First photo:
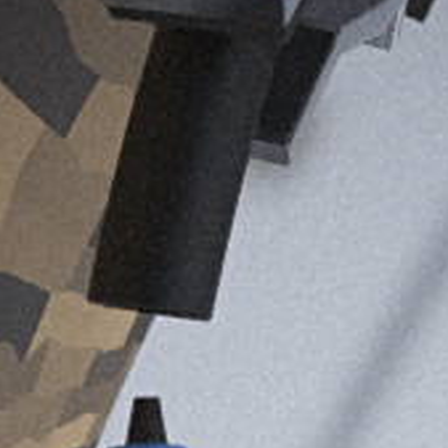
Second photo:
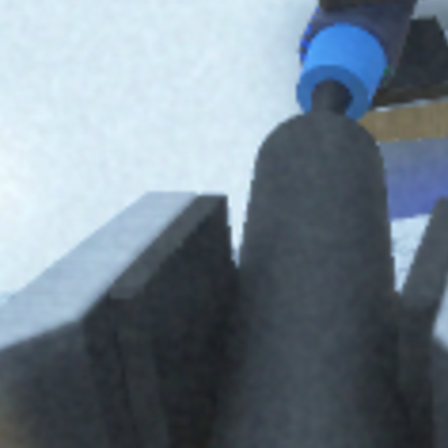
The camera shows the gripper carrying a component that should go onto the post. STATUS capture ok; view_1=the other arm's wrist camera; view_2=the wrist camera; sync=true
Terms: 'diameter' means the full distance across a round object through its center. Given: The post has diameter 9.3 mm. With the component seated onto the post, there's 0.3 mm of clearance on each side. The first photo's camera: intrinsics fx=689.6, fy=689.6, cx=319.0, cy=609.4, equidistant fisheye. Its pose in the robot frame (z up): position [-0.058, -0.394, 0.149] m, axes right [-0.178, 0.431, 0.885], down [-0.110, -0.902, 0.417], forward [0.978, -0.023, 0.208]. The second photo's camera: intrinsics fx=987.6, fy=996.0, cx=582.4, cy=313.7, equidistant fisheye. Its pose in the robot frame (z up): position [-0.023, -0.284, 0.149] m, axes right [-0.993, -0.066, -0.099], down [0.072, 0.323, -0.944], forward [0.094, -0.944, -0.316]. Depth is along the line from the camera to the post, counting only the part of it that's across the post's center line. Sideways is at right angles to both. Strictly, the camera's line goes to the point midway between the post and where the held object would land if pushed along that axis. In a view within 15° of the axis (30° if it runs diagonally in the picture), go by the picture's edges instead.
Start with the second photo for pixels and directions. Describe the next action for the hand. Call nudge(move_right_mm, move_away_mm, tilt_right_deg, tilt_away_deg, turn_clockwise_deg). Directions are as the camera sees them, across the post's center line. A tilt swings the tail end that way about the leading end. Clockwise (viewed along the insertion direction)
nudge(-1.4, 1.1, -7, 17, 0)
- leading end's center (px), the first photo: (148, 311)
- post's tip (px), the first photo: (146, 398)
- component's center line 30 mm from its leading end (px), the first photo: (214, 48)
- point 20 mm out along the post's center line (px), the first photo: (151, 222)
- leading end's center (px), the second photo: (319, 171)
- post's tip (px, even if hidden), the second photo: (321, 124)
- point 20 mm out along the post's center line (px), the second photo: (276, 250)
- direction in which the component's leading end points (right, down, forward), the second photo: [-0.22, -0.53, 0.82]
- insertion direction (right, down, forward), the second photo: [0.01, -0.71, 0.70]
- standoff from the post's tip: 8.8 mm
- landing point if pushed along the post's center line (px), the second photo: (337, 120)
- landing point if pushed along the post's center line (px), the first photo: (147, 394)

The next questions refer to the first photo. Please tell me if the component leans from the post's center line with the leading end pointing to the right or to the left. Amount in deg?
left, 10°

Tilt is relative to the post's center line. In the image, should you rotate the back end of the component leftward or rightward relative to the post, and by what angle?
Leftward, 10°
